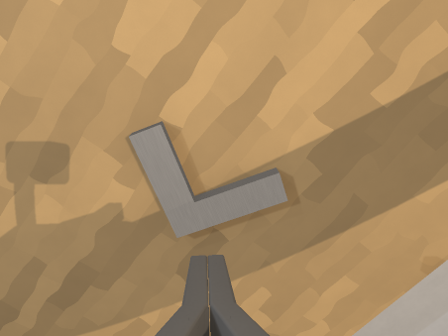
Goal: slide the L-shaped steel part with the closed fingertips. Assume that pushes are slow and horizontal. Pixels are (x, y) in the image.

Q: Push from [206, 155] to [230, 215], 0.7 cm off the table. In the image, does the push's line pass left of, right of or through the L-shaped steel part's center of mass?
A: Right of it

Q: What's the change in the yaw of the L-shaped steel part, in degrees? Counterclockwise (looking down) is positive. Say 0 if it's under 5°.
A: -21
